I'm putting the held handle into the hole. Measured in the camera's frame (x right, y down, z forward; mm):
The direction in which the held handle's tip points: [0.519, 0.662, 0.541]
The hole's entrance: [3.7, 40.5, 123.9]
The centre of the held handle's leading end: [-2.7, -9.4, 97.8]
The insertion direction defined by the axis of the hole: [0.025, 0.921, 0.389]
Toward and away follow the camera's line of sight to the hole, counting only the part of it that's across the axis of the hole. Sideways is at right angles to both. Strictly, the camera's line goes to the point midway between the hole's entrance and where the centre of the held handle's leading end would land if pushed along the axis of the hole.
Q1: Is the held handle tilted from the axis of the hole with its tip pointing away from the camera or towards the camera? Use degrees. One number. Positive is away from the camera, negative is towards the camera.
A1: 15.8
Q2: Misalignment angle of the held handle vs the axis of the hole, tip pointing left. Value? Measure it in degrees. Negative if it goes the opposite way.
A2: -30.0
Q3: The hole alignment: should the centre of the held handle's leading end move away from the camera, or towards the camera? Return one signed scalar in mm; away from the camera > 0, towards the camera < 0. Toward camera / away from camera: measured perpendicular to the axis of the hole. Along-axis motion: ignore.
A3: 5
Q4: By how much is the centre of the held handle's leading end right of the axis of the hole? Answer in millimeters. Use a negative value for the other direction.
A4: -5
